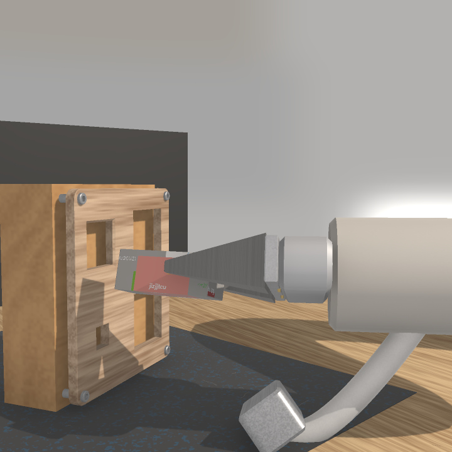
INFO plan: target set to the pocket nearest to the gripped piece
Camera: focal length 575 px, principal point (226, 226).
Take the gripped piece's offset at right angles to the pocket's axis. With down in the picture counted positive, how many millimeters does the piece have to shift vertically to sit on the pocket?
-15 mm

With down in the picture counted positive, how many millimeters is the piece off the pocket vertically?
15 mm

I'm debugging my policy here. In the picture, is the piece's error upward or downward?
Downward

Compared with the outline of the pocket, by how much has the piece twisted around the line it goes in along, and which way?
Clockwise, 16°.

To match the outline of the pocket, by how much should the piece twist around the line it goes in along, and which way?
Anticlockwise, 16°.

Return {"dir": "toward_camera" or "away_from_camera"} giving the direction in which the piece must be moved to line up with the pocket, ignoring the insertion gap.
{"dir": "away_from_camera"}
